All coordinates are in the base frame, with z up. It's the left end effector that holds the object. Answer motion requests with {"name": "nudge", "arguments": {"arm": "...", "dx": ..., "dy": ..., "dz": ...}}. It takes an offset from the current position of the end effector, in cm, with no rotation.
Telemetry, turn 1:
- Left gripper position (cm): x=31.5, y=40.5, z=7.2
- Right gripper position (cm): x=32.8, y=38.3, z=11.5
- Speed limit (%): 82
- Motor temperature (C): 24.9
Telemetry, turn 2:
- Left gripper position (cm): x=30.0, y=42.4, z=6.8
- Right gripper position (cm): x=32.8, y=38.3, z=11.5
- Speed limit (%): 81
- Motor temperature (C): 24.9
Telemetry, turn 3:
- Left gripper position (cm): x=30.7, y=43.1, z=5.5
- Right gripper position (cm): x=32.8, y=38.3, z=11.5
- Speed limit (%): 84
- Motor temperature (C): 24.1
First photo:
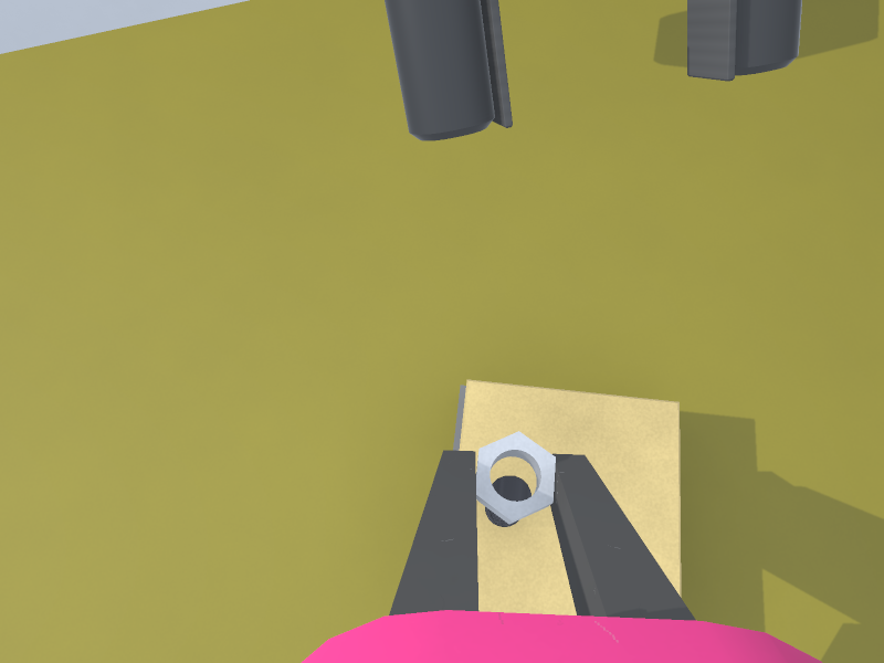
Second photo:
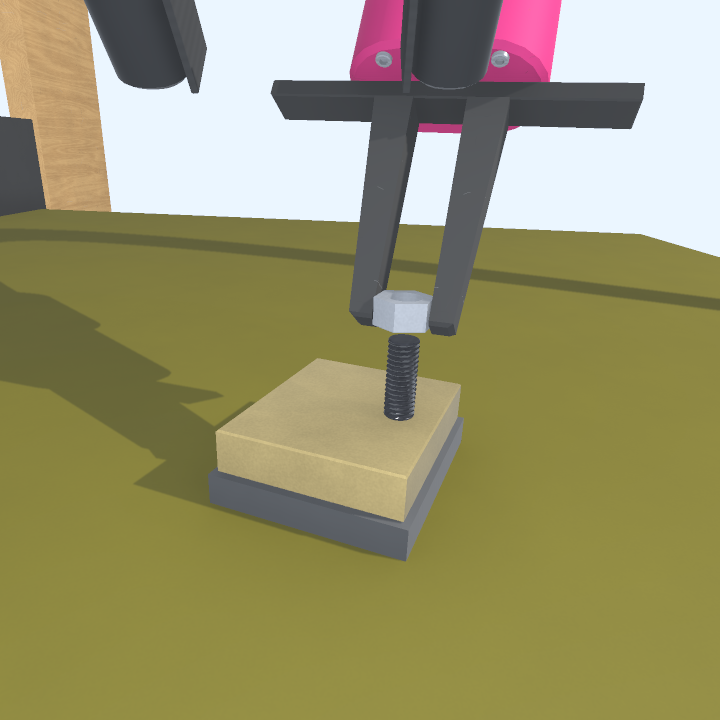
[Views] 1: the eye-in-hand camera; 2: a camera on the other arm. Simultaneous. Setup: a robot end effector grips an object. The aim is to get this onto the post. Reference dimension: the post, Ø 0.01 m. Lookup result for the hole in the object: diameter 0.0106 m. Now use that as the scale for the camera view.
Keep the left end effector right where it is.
{"name": "nudge", "arguments": {"arm": "left", "dx": 0.0, "dy": 0.0, "dz": 0.0}}
